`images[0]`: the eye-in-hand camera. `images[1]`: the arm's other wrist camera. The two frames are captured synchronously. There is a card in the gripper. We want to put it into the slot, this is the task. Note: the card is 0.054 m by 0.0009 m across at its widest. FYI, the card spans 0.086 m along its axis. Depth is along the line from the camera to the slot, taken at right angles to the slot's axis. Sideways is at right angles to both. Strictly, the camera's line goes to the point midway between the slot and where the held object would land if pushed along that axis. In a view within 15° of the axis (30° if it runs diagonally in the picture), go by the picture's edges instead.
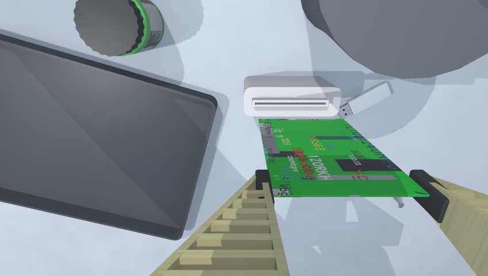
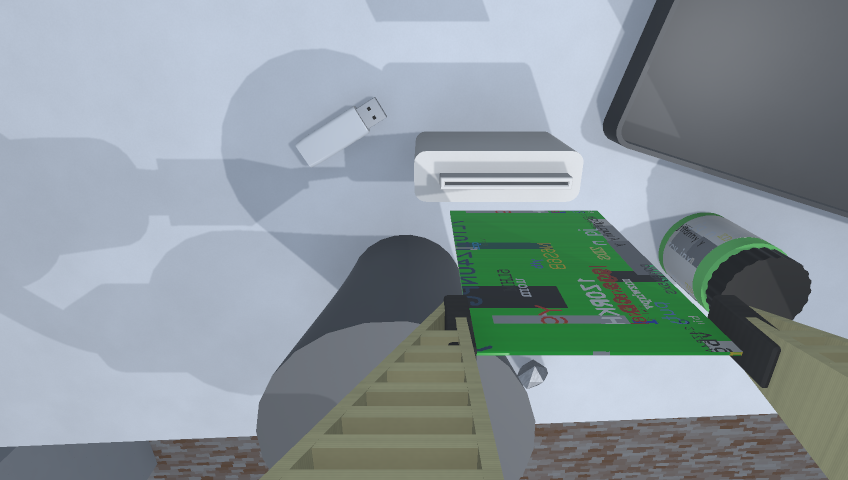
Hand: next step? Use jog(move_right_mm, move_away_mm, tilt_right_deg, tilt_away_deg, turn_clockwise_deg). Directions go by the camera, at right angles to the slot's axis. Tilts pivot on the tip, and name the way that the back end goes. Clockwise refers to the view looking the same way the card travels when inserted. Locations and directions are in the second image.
jog(0.2, 0.1, 0, 0, 0)
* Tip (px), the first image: (300, 119)
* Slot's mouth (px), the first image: (290, 103)
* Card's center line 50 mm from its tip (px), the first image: (322, 152)
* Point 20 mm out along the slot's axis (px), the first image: (295, 111)
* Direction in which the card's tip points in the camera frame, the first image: [0.00, -0.39, 0.92]
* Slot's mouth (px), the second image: (506, 183)
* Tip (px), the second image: (523, 211)
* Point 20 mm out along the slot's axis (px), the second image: (514, 197)
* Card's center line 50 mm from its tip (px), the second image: (559, 272)
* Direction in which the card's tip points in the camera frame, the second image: [0.00, -0.40, 0.92]
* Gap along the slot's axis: 38 mm
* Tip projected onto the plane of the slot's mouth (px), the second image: (506, 183)
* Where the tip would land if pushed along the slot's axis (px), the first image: (290, 103)
